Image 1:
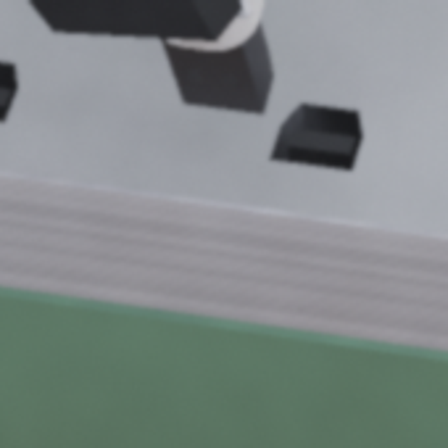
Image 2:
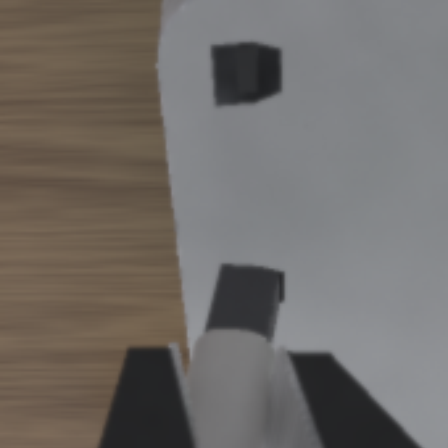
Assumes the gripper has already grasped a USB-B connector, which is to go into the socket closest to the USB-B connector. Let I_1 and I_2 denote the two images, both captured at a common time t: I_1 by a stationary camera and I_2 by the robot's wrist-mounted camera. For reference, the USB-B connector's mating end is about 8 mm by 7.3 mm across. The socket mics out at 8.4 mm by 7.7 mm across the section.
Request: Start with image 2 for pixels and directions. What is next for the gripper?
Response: Swing the USB-B connector's back end 9 deg right, pivoting on its leading end. Move the USB-B connector 0.6 mm right and 7.7 mm away from the camera. Then slide it straight in.
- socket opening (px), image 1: [320, 135]
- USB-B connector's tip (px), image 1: [233, 79]
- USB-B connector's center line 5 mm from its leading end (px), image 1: [223, 49]
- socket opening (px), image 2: [255, 288]
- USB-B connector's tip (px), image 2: [251, 286]
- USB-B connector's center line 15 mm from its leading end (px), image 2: [231, 374]
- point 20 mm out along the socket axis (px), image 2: [255, 401]
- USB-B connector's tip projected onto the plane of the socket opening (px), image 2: [251, 247]
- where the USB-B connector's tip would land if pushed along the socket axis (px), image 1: [242, 128]
